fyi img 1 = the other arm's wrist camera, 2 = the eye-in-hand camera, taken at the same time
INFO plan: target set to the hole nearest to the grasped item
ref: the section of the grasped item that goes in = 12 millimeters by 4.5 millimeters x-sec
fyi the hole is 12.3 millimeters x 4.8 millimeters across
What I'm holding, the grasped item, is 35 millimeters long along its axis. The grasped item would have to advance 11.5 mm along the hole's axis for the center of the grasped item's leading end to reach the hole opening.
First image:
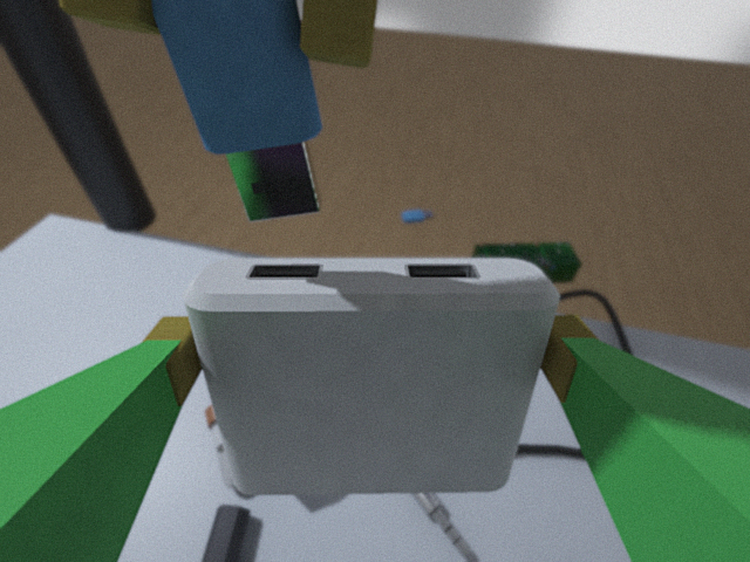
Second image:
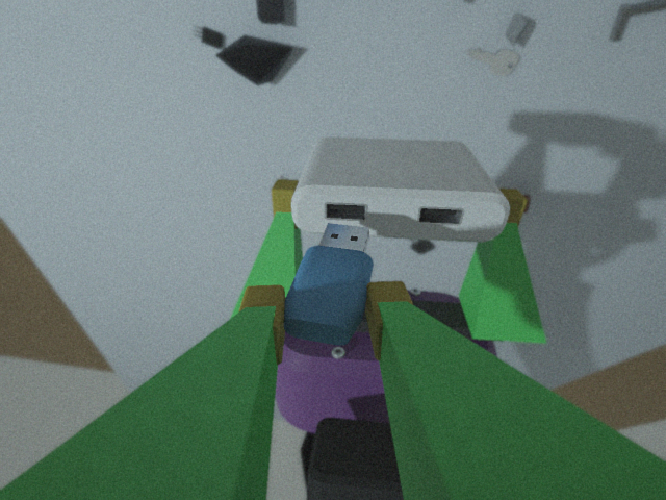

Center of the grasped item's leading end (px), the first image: [286, 211]
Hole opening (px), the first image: [285, 271]
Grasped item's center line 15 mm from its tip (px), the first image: [259, 120]
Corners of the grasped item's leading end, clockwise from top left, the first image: [254, 210], [322, 201], [320, 212], [248, 223]
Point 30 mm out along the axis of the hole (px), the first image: [264, 90]
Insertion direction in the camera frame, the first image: [-0.01, 0.87, 0.49]
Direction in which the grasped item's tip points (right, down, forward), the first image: [0.13, 0.80, 0.59]
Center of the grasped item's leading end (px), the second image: [348, 231]
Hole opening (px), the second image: [345, 211]
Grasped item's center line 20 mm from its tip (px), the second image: [332, 281]
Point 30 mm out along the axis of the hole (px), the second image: [339, 270]
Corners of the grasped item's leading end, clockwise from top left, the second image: [327, 222], [369, 227], [369, 240], [328, 235]
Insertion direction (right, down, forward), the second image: [0.08, -0.56, 0.83]
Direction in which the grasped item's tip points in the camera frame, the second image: [0.22, -0.64, 0.74]
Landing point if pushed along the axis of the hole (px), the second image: [350, 212]
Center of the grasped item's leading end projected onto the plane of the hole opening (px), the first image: [292, 271]
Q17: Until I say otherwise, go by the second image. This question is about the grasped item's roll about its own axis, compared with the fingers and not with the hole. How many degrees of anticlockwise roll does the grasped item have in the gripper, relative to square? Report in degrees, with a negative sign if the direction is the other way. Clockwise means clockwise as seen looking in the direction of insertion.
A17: 1.8
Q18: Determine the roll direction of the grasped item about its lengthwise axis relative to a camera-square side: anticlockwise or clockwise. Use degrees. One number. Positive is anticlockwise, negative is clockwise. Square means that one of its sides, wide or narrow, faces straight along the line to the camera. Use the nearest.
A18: 14.0
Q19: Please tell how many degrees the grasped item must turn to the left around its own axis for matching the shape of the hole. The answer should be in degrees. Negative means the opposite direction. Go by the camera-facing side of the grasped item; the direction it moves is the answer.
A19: -1.0
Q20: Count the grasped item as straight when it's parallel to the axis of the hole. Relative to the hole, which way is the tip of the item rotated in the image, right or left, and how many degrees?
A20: Right, 7.8 degrees
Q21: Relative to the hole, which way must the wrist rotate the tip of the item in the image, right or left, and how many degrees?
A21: Left, 7.8 degrees
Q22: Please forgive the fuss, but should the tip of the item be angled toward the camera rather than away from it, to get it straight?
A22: No
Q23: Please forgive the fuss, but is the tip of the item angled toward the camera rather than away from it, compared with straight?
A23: Yes
